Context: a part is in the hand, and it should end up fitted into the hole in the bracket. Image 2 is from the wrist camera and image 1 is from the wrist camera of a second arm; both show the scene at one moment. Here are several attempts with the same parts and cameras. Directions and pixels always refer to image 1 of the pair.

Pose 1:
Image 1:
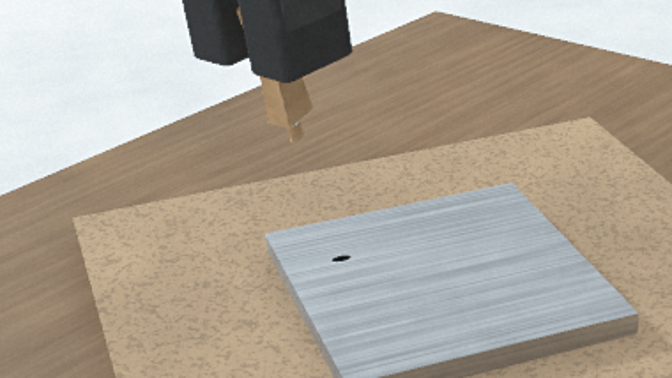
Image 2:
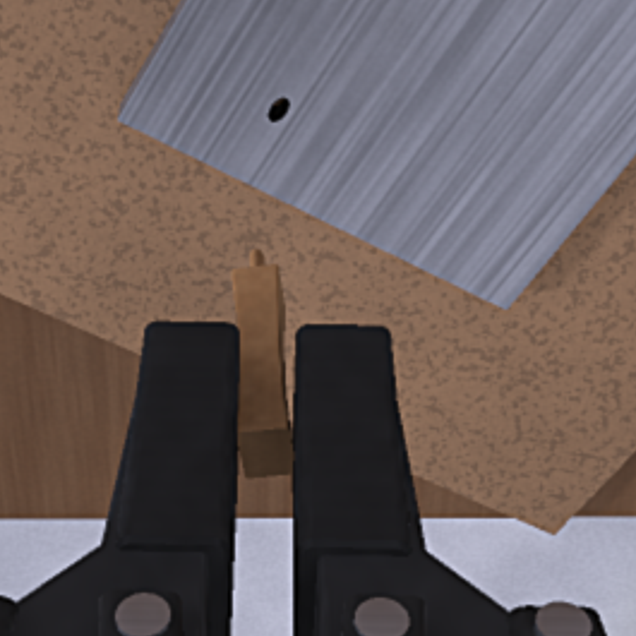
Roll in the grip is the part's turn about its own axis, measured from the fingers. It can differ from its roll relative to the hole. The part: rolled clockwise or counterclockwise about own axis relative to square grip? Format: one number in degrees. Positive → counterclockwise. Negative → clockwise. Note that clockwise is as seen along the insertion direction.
8
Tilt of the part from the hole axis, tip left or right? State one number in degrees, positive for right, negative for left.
6
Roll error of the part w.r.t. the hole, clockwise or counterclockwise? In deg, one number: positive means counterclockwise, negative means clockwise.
37
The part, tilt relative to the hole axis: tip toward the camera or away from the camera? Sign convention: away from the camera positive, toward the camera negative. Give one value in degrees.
9
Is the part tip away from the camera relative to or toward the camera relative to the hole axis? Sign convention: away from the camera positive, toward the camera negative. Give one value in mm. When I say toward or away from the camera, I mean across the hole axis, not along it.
-1.2
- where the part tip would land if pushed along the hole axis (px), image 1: (314, 264)
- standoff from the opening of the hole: 28.8 mm

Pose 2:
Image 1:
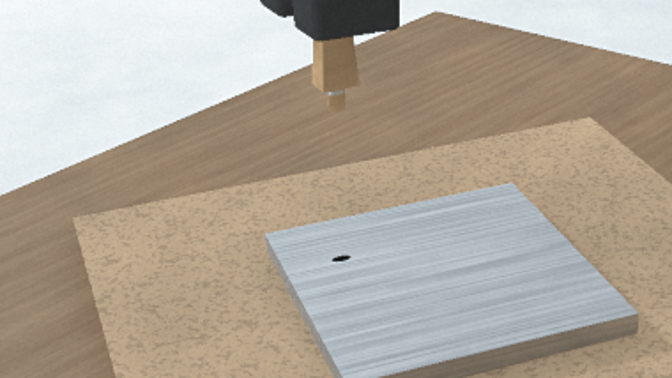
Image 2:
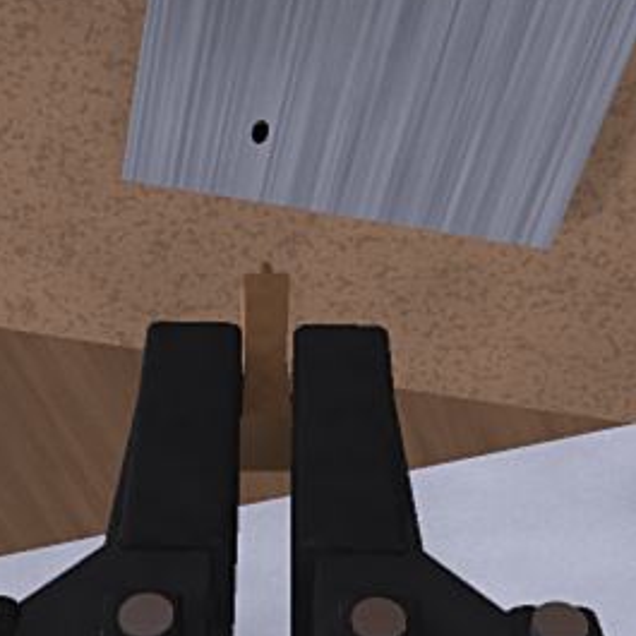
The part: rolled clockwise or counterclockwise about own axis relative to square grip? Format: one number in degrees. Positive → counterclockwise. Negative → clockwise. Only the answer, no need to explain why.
0
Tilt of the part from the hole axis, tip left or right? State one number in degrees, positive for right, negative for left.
-3
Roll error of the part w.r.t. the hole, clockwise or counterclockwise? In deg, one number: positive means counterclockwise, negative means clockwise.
10
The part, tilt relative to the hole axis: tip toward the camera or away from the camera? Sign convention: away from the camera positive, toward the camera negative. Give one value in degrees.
0
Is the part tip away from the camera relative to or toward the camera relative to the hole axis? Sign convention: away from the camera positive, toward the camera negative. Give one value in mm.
-0.5
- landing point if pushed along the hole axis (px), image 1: (354, 258)
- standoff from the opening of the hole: 33.6 mm

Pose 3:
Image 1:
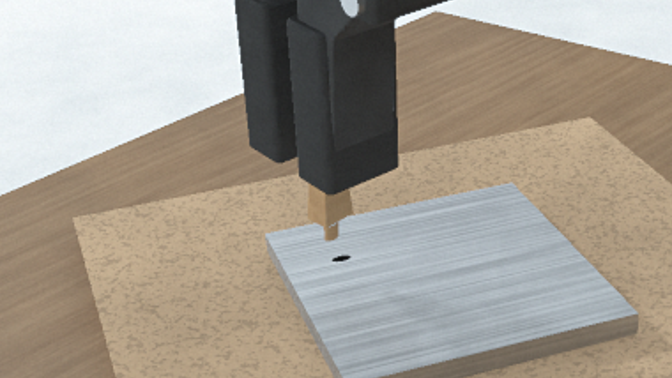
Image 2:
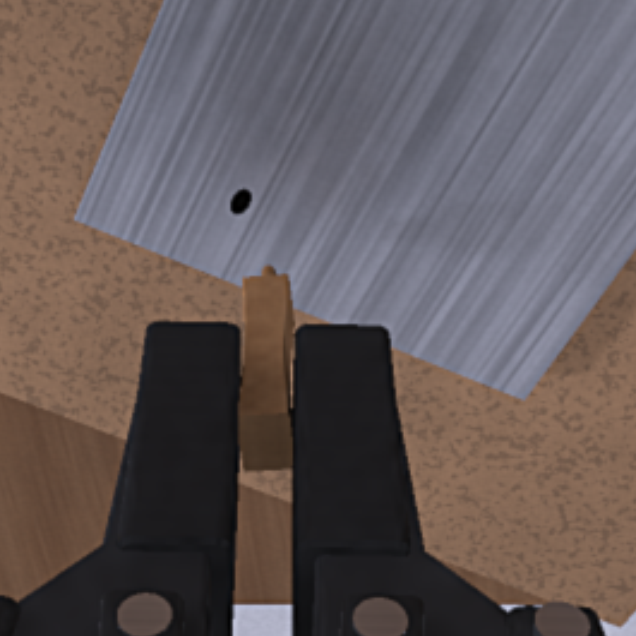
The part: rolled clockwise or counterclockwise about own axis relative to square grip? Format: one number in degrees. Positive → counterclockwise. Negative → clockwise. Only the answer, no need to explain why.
7
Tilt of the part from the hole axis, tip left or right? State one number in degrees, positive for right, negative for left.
-3
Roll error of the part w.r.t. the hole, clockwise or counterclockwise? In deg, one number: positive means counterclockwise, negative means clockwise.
29
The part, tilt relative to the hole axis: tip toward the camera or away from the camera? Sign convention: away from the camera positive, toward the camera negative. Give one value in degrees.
5
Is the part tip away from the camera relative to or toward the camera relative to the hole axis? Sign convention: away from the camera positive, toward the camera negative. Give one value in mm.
-6.5
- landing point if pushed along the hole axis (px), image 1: (336, 274)
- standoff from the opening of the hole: 8.6 mm

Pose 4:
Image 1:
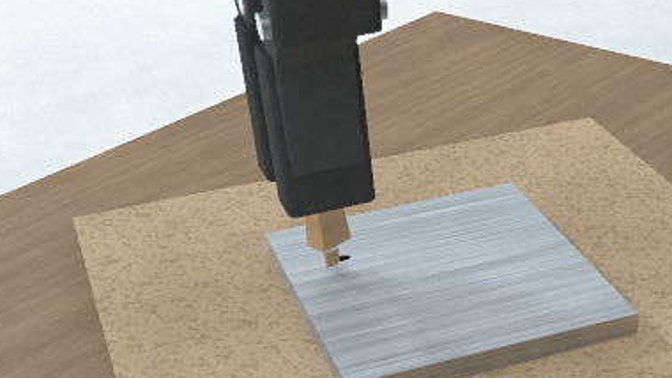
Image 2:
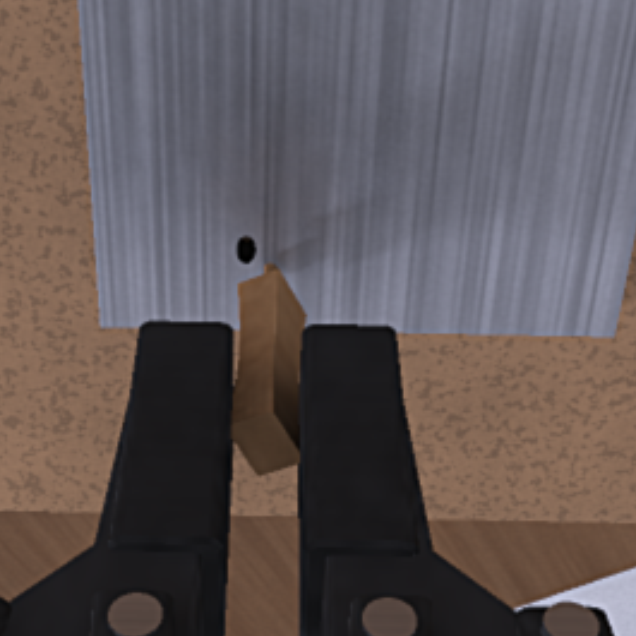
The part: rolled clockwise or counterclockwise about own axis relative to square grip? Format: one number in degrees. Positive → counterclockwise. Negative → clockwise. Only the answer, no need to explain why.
27
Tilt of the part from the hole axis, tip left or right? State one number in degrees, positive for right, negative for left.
2
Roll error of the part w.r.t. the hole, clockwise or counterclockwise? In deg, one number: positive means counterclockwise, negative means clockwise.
27
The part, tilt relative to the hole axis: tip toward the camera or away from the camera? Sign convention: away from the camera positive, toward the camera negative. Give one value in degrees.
-1
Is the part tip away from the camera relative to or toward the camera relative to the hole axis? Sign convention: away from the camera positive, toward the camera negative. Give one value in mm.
-3.9
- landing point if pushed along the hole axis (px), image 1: (333, 268)
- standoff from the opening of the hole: 1.1 mm
